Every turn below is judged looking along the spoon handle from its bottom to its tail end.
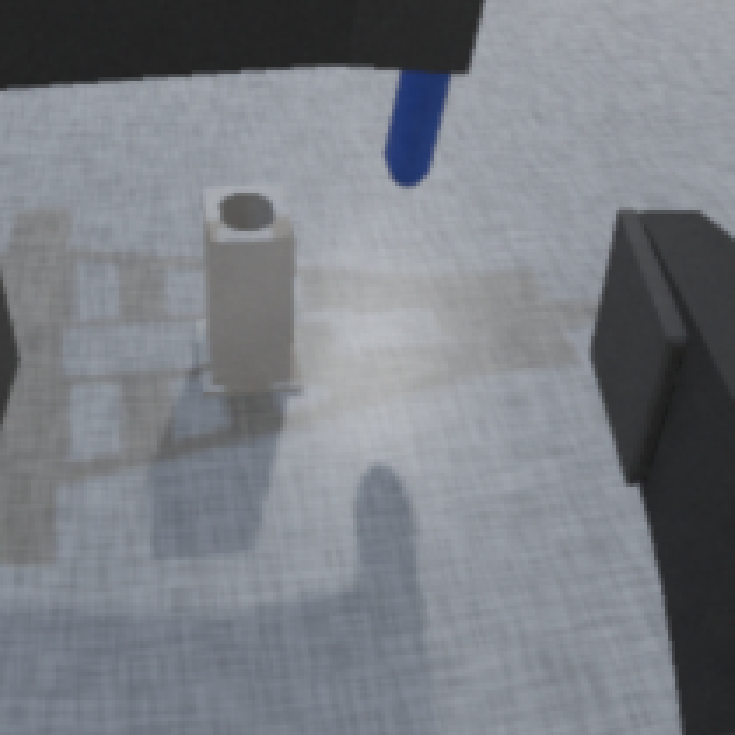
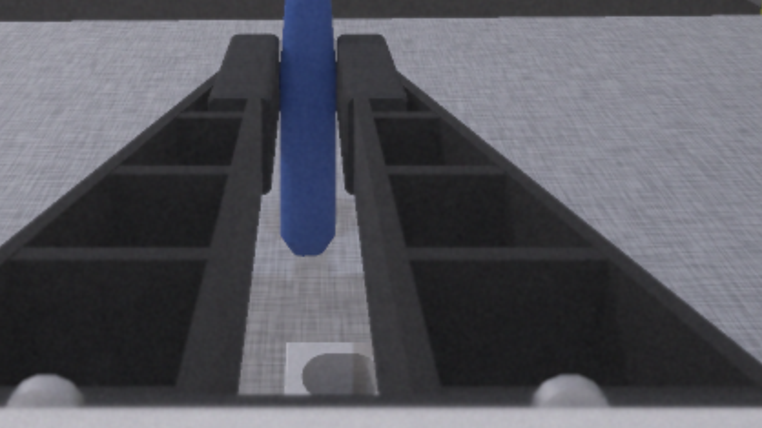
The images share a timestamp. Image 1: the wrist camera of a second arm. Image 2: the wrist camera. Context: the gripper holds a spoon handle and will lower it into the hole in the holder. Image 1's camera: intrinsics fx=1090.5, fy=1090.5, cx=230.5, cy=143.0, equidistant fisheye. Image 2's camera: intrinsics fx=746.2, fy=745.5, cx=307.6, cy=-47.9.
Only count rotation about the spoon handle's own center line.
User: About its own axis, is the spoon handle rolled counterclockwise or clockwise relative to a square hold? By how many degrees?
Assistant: clockwise, 6°
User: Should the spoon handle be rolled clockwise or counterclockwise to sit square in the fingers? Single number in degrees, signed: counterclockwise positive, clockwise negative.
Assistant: 6
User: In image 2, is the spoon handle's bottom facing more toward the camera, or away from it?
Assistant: away
